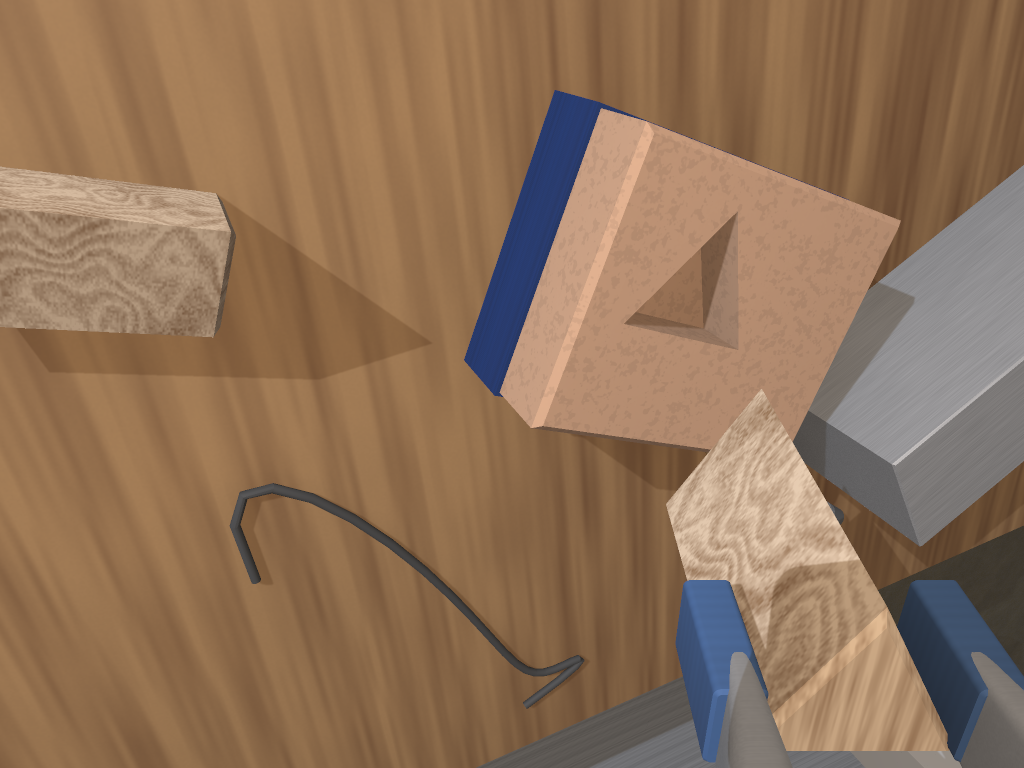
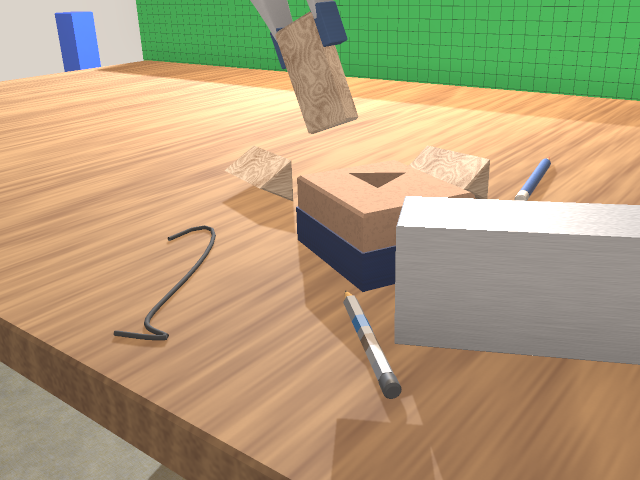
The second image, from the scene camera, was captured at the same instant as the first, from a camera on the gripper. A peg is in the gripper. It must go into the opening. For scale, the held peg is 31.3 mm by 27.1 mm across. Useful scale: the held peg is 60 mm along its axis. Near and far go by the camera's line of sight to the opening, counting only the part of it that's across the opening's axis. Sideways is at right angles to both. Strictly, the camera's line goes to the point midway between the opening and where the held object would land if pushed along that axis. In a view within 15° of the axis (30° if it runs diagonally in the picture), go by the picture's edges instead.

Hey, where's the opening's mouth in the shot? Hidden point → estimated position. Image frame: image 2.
(377, 177)

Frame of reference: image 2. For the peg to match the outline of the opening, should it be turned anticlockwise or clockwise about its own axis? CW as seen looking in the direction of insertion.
clockwise

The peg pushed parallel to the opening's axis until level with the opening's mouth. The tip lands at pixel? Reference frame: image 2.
(339, 183)

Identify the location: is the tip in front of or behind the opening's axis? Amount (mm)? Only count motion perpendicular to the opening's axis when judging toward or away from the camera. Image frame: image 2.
in front, 10.4 mm

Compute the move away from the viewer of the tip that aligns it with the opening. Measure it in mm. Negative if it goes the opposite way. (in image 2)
10.4

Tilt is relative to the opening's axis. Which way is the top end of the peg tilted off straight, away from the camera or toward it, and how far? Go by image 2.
Away from the camera, 14.7 degrees

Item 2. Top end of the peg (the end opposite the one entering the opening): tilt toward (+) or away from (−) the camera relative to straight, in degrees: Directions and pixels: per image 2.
-14.7°

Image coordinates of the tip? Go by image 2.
(338, 124)

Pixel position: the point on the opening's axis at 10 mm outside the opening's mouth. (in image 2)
(377, 161)

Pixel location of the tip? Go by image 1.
(746, 464)

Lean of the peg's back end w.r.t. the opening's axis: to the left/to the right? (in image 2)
left

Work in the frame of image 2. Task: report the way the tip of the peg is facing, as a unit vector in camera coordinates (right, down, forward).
[0.32, 0.94, 0.11]

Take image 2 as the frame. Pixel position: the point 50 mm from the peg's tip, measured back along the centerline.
(309, 37)

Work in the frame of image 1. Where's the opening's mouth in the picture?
(701, 296)

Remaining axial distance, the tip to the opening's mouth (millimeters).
34.2 mm

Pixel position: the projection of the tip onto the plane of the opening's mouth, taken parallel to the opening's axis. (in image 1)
(655, 391)

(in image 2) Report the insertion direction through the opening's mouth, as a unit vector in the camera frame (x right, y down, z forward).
[0.03, 0.92, 0.38]

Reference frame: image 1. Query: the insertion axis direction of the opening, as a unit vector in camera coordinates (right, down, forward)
[-0.39, -0.42, 0.82]

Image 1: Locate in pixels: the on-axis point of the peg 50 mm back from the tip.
(835, 656)

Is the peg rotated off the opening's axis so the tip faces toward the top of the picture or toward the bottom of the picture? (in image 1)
up

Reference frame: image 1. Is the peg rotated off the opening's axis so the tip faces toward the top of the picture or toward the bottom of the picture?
up
